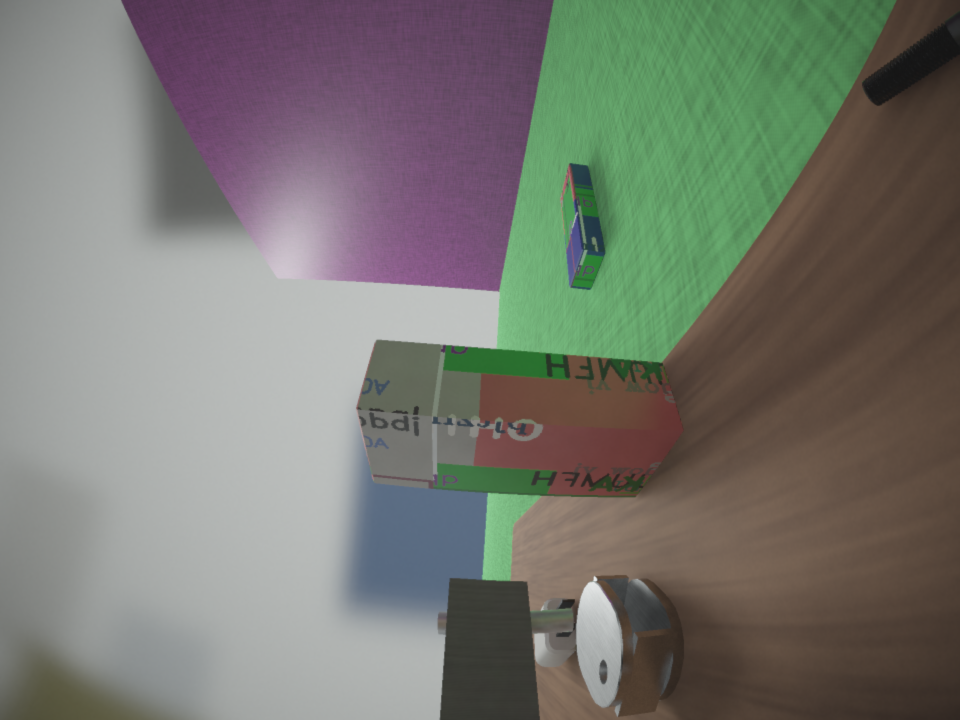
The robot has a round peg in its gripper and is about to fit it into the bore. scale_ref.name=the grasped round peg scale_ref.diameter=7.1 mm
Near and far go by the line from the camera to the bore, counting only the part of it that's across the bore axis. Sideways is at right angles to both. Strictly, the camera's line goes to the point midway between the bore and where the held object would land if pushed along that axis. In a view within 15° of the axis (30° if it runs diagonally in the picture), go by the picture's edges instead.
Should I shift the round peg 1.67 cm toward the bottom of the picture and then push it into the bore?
Not yet. Tilt the round peg's rear end 3° toward the top of the picture and 7° to the near side, pivoting on its tip. Then make that move, and slide it straight in.
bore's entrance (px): [603, 672]
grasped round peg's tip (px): [571, 619]
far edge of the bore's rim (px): [599, 671]
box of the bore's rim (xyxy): [599, 659, 607, 684]
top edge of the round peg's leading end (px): [570, 608]
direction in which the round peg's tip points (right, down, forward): [1.00, -0.03, -0.03]
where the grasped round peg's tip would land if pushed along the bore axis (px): [602, 618]
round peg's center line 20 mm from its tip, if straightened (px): [503, 619]
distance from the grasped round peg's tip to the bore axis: 1.67 cm
